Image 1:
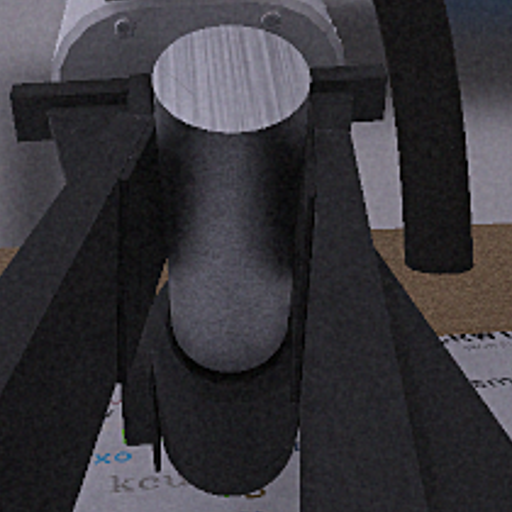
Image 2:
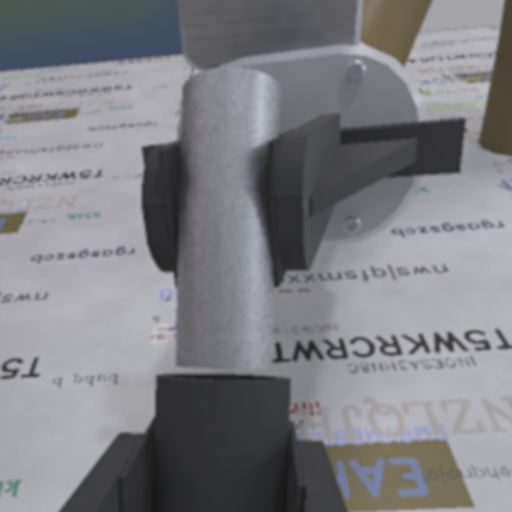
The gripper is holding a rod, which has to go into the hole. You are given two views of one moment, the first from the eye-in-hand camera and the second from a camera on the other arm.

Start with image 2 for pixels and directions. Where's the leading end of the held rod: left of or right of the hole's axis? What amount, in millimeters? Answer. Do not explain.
0 mm
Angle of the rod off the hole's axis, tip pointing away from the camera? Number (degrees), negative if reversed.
0
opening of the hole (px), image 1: [229, 321]
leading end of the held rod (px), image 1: [229, 315]
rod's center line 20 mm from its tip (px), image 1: [230, 222]
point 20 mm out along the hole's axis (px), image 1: [230, 231]
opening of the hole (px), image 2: [223, 376]
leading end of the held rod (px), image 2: [223, 366]
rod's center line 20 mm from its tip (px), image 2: [226, 242]
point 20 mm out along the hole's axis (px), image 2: [226, 252]
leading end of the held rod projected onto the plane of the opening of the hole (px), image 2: [223, 376]
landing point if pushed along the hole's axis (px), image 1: [229, 321]
